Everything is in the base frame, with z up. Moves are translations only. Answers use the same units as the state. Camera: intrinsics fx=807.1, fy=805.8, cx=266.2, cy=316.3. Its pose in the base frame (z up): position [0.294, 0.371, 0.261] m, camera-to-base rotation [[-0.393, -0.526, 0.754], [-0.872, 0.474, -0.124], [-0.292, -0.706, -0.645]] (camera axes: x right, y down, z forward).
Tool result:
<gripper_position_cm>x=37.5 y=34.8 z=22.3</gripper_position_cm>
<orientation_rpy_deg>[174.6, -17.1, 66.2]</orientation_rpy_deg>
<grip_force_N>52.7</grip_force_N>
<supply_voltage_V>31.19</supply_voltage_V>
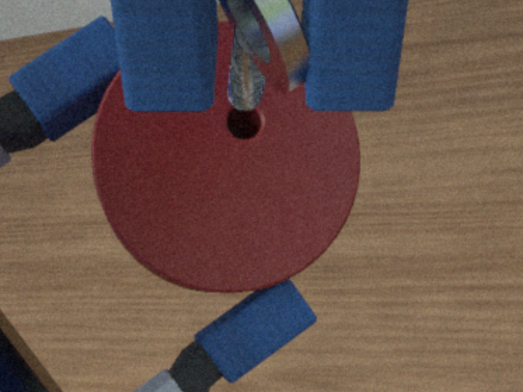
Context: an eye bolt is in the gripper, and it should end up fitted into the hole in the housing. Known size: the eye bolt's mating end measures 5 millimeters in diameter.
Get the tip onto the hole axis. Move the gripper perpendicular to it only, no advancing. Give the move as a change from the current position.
x=-0.1 y=-0.1 z=-0.2
